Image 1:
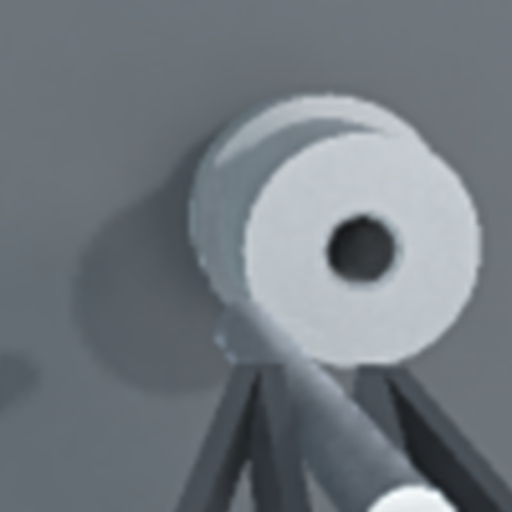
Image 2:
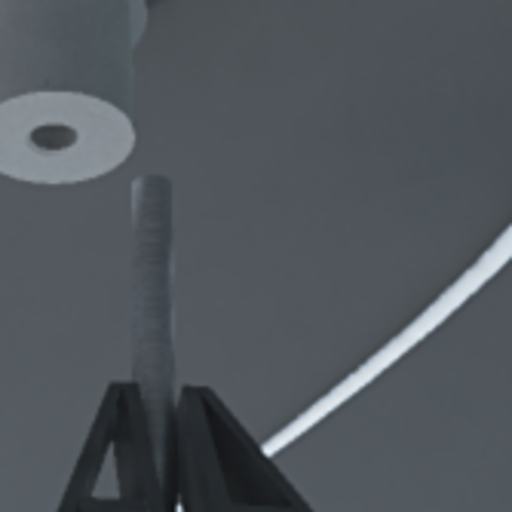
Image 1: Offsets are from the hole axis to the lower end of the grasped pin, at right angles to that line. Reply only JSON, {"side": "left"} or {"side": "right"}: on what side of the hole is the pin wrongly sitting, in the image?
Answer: {"side": "left"}

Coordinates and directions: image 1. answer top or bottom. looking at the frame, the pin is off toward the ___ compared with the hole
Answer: bottom

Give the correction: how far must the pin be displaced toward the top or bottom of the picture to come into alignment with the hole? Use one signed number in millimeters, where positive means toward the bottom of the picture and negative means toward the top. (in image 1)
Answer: -4.9 mm

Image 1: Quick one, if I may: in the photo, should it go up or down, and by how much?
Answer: Up, 4.9 mm
